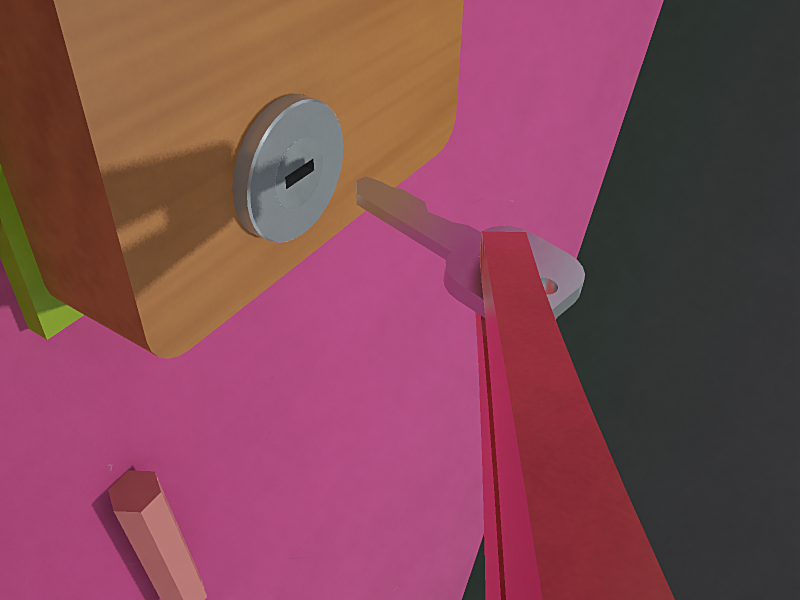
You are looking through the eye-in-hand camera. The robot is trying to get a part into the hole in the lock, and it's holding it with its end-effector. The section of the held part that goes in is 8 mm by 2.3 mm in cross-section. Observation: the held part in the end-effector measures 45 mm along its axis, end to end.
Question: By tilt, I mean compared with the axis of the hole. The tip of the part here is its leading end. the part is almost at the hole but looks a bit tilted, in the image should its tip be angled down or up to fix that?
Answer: its tip should be angled down.
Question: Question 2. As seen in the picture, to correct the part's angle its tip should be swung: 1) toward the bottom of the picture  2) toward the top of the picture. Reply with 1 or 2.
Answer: 1
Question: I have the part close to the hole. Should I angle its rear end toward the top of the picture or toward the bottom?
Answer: Top
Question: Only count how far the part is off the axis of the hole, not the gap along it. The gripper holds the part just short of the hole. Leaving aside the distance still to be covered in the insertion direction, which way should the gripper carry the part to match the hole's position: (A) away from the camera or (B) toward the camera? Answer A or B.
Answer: B
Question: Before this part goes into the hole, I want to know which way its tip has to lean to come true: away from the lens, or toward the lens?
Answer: Toward the lens
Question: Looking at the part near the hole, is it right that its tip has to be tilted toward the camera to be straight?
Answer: Yes
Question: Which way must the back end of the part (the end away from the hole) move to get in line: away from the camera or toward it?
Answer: Away from the camera
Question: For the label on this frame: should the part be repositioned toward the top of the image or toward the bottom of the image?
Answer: Bottom
